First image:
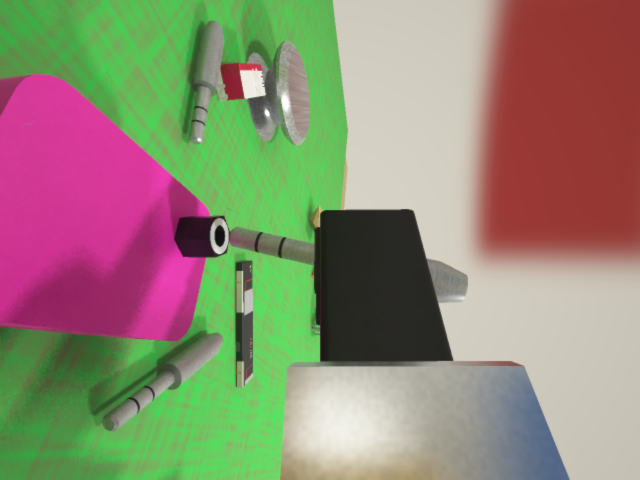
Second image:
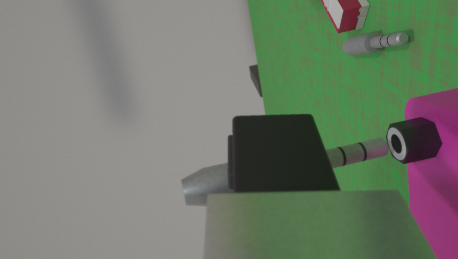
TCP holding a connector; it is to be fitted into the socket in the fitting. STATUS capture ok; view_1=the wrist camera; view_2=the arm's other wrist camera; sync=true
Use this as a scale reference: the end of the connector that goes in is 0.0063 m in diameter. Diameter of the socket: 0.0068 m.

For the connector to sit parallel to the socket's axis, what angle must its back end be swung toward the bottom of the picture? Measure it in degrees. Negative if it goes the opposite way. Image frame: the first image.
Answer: -12
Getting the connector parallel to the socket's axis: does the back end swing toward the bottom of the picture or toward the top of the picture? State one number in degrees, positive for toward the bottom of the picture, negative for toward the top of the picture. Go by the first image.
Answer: -12
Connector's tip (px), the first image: (232, 236)
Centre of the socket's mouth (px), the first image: (219, 236)
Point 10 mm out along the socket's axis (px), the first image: (249, 236)
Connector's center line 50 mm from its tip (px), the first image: (393, 272)
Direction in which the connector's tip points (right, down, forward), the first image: [-0.96, -0.21, 0.19]
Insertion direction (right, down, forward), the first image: [-0.98, 0.00, 0.20]
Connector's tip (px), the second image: (384, 146)
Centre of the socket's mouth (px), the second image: (396, 143)
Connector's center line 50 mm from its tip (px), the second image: (243, 178)
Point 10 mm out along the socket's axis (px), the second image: (367, 150)
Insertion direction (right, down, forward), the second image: [0.98, -0.22, 0.01]
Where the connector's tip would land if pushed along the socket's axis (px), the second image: (396, 143)
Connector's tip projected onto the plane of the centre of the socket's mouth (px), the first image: (219, 236)
